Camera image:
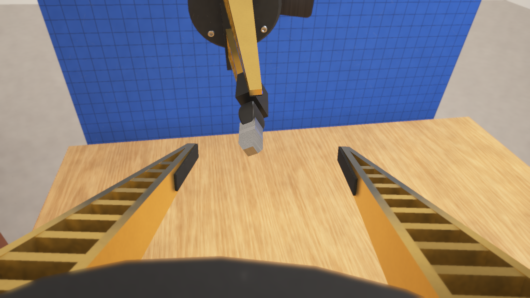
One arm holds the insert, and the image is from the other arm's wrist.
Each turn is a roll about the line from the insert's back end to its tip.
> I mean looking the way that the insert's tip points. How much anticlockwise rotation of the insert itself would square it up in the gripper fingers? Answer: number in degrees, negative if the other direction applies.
26

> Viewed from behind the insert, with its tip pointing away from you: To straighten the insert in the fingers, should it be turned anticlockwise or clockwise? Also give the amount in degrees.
anticlockwise, 26°
